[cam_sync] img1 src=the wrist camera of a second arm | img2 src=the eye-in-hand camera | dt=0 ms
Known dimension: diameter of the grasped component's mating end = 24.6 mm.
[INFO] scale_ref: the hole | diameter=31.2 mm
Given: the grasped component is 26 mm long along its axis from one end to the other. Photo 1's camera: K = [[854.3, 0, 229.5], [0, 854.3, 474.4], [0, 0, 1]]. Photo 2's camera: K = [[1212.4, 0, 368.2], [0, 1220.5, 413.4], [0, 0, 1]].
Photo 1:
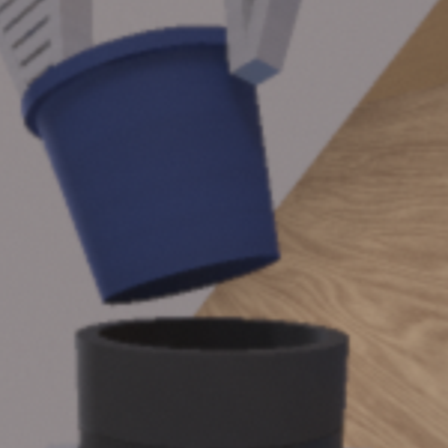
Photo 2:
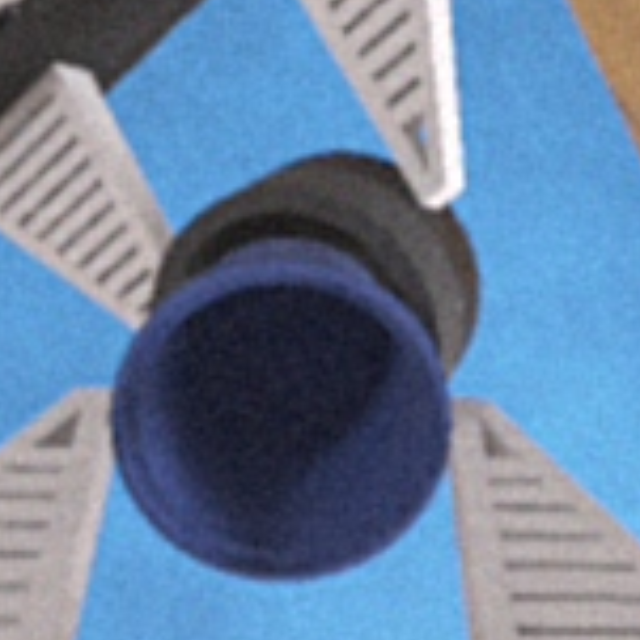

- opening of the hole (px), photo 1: (212, 332)
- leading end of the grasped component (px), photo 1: (191, 281)
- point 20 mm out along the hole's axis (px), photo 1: (214, 177)
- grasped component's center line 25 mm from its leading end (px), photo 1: (144, 93)
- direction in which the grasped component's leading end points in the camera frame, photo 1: [0.24, 0.96, 0.11]
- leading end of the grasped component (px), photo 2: (288, 345)
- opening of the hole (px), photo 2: (290, 340)
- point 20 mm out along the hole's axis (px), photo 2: (226, 399)
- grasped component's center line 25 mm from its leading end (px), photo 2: (281, 425)
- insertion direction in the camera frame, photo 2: [0.28, -0.36, 0.89]
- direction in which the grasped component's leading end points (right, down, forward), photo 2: [-0.04, -0.36, 0.93]
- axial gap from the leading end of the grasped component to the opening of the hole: 6.8 mm
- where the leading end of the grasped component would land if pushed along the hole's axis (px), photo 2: (307, 327)
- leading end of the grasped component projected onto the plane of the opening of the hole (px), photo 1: (191, 332)
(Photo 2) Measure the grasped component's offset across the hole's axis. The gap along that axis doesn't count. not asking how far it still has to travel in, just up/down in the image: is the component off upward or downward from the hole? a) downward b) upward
b
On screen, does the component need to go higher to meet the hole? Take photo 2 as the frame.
No
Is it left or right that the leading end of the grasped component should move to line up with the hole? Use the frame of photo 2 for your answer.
left
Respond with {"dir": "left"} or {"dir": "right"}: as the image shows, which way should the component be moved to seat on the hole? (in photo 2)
{"dir": "left"}
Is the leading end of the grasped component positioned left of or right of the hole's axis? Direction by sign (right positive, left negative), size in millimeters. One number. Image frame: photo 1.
-2.9
